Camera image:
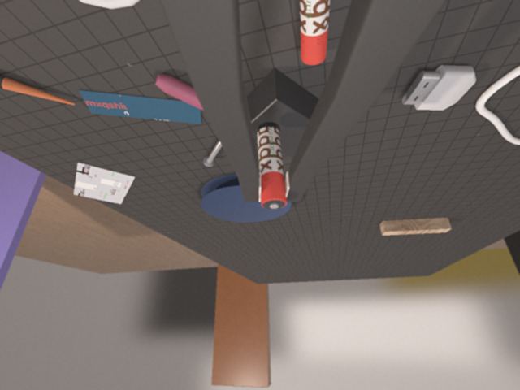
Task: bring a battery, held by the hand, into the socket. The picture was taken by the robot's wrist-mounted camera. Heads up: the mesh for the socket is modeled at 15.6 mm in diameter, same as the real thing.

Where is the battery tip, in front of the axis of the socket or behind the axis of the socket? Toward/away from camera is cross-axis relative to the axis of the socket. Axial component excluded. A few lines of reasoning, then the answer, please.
Leading end at [268, 133], socket at [269, 129]
Gap along the axis ≈ 10.5 mm
Pushed straight in, it lands at [267, 121]
Its miss has a component of 8.5 px toward the viewer
Scale that way ≈ 1.0 px/mm
Offset = 8.5 / 1.0 = 8.5 mm
Answer: in front

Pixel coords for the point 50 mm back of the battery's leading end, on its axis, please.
[274, 204]

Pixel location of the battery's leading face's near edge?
[268, 126]

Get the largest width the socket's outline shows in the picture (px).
23 px

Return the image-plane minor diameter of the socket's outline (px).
15 px

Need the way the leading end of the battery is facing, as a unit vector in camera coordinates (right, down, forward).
[-0.05, -0.89, 0.45]

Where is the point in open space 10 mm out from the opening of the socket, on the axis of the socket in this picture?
[269, 141]
